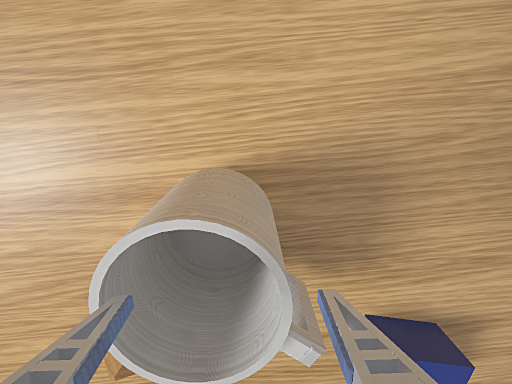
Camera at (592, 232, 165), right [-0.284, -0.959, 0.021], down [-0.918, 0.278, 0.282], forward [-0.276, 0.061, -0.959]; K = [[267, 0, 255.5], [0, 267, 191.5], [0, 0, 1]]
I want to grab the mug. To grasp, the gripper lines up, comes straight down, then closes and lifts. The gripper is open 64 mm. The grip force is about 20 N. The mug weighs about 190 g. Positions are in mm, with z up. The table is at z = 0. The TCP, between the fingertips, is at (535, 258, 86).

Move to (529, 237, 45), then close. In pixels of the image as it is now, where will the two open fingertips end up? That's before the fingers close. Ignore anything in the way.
(210, 245) and (339, 242)

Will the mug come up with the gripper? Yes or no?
Yes
